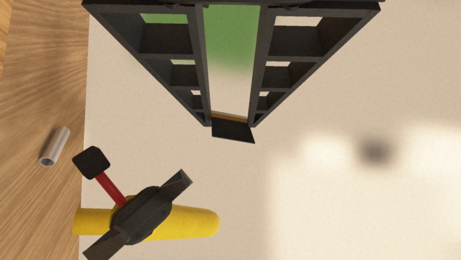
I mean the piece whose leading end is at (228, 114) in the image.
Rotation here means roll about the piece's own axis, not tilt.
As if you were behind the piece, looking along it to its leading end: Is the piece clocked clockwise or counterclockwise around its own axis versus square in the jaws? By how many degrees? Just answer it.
Clockwise, 12°
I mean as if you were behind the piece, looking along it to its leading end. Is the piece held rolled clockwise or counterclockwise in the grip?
Clockwise
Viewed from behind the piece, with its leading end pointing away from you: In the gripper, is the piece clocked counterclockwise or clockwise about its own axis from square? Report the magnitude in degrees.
Clockwise, 12°
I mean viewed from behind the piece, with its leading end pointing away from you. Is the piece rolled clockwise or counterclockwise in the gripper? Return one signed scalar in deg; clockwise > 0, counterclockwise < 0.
12
